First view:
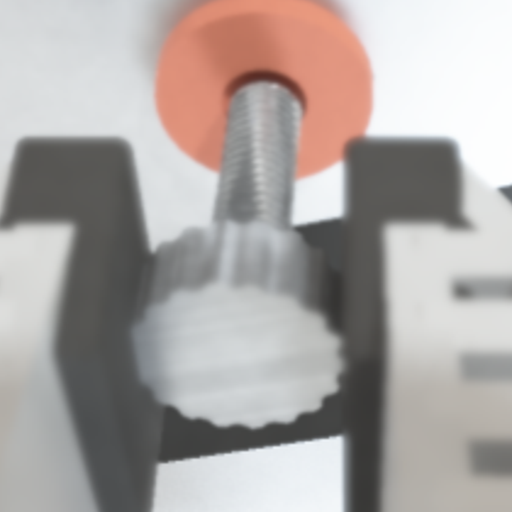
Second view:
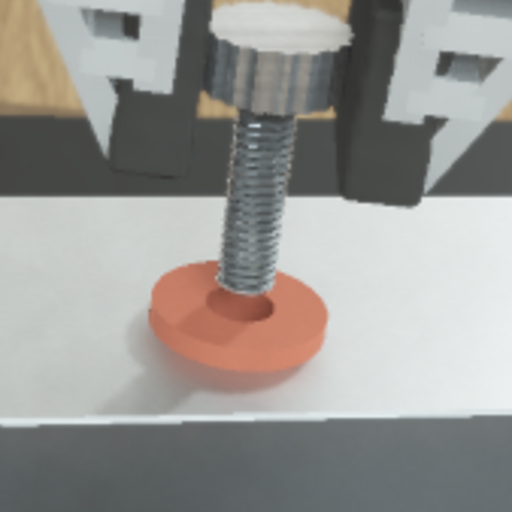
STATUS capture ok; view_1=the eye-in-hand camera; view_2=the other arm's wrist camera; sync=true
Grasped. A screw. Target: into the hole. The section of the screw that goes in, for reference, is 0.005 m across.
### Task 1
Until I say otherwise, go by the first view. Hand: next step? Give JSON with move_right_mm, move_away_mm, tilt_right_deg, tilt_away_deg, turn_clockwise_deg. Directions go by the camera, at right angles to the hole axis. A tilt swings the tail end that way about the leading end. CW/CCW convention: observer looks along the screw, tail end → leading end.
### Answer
{"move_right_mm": -0.1, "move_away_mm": 0.7, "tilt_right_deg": 2, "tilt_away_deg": 3, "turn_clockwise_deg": 0}
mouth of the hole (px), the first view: [264, 103]
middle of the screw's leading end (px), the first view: [265, 111]
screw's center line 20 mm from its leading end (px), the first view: [239, 332]
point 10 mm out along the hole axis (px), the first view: [257, 208]
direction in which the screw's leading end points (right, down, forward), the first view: [0.04, -0.75, 0.66]
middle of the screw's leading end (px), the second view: [244, 283]
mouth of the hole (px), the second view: [239, 304]
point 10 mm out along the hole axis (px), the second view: [257, 197]
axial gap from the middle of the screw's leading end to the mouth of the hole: 2 mm
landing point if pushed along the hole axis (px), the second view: [241, 300]
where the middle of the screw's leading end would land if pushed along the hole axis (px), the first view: [266, 95]
